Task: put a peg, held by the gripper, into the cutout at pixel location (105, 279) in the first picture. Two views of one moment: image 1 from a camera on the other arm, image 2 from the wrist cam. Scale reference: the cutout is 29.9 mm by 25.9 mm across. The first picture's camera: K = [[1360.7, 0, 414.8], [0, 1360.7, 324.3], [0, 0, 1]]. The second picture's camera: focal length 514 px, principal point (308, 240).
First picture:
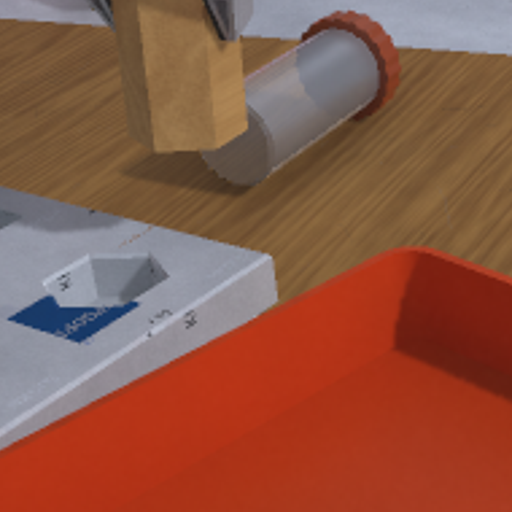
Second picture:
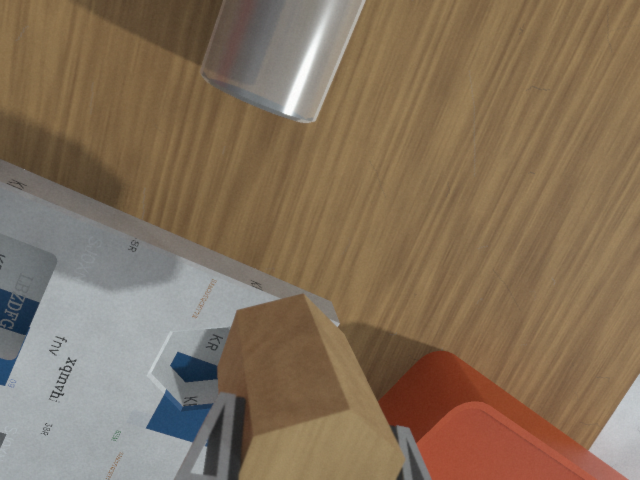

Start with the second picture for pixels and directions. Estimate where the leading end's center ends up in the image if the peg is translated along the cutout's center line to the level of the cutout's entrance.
(271, 291)
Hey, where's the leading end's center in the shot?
(281, 350)
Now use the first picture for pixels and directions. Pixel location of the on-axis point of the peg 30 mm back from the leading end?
(175, 13)
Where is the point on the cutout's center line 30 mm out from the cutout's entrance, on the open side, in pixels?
(81, 165)
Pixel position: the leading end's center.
(188, 132)
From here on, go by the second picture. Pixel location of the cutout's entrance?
(204, 370)
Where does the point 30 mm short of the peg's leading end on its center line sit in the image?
(306, 446)
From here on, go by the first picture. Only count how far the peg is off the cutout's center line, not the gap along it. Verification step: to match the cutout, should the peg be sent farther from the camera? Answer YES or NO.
NO
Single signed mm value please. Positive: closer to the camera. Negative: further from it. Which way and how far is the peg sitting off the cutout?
-16.7
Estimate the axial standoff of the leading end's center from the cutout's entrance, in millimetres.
27.8 mm
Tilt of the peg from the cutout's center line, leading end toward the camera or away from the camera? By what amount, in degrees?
Toward, 1 degree
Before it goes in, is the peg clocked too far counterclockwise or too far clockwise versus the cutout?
counterclockwise
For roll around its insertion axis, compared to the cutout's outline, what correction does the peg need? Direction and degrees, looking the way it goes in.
Clockwise 9°
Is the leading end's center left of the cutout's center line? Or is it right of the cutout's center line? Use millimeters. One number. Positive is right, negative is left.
26.3
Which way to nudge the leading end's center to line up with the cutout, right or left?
Left
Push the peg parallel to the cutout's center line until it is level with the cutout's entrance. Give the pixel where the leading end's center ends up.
(204, 233)
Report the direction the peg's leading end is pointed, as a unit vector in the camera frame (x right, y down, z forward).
[0.02, 0.88, 0.47]
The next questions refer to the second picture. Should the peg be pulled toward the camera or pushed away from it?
pushed
